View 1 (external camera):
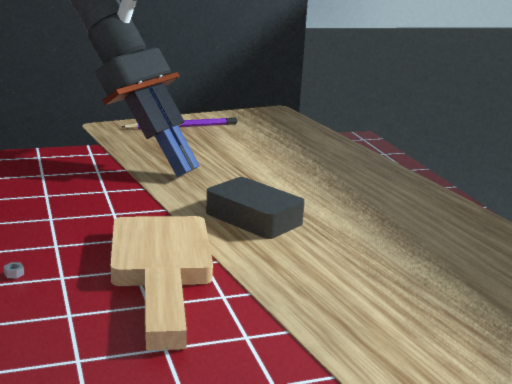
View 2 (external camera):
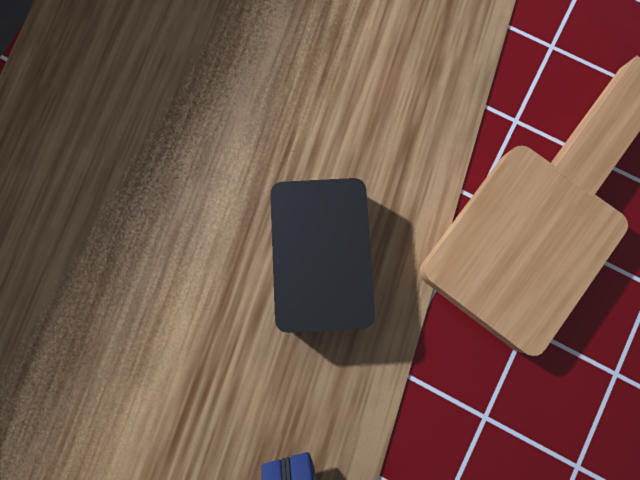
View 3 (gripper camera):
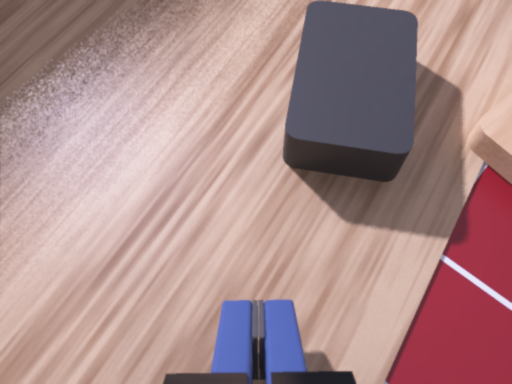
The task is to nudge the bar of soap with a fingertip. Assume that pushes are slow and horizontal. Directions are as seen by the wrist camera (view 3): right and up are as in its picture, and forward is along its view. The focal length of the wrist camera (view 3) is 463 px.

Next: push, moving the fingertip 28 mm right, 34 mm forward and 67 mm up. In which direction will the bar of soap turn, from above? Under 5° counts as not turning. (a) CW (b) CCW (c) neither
c

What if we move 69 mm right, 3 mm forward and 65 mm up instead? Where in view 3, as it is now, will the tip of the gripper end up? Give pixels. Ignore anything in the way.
[445, 139]

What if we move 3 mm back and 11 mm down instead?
[258, 350]
